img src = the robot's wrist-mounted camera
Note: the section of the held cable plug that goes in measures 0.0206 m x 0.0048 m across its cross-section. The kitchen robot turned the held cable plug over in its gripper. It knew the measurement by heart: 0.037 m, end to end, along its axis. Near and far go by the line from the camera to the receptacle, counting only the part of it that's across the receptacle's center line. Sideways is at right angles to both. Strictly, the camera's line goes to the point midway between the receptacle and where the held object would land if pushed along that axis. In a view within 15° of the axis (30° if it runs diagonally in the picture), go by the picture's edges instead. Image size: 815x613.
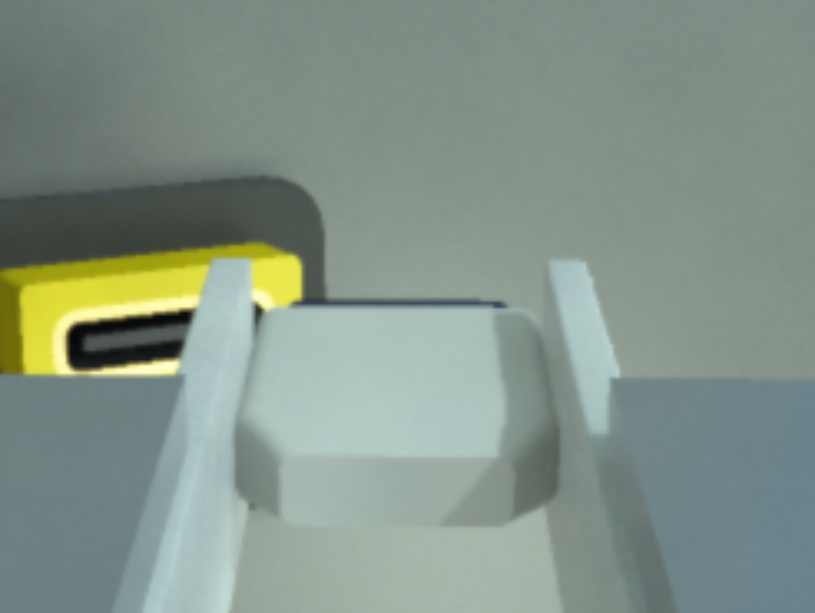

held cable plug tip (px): [397, 324]
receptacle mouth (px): [167, 335]
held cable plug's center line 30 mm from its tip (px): [397, 451]
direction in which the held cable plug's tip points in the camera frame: [-0.01, -0.29, 0.96]
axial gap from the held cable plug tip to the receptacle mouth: 22.6 mm
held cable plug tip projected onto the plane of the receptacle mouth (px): [297, 282]
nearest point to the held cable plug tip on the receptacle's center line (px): [256, 385]
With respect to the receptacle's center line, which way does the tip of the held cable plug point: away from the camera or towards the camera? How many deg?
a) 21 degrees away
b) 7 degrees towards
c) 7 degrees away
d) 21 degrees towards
a
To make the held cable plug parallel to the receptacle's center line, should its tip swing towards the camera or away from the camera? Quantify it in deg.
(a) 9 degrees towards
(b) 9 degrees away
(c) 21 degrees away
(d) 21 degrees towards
d
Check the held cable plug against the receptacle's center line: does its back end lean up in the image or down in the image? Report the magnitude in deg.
down, 19 degrees
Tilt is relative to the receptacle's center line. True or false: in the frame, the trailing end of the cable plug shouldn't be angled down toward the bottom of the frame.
True
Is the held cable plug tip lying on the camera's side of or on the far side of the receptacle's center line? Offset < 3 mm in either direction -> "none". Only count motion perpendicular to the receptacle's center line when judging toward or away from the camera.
far side
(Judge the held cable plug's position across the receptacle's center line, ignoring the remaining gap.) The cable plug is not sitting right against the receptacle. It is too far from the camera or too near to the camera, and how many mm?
Too far from the camera, by 10.2 mm.
